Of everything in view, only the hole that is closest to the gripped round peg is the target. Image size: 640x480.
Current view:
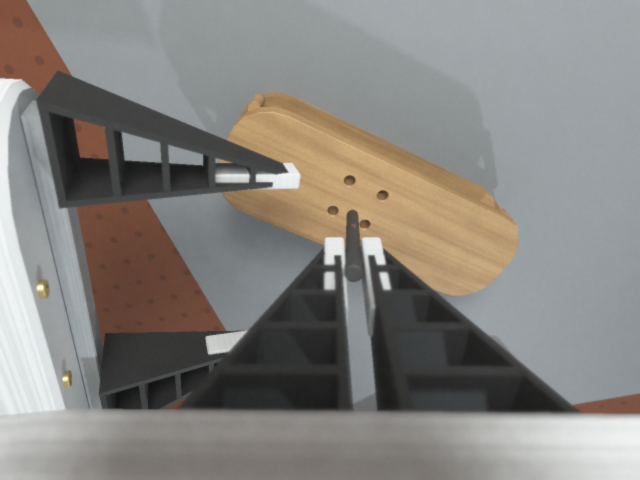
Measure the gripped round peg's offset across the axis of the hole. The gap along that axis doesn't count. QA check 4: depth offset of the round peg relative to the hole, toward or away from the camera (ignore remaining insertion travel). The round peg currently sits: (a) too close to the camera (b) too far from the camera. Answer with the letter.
b
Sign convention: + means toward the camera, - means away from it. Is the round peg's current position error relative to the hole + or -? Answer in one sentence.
The error is -.
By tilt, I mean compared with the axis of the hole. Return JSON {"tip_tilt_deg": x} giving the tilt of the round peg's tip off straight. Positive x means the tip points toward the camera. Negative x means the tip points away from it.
{"tip_tilt_deg": -17}
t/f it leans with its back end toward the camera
true
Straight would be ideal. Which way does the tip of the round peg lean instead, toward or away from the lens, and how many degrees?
Away from the lens, 17°
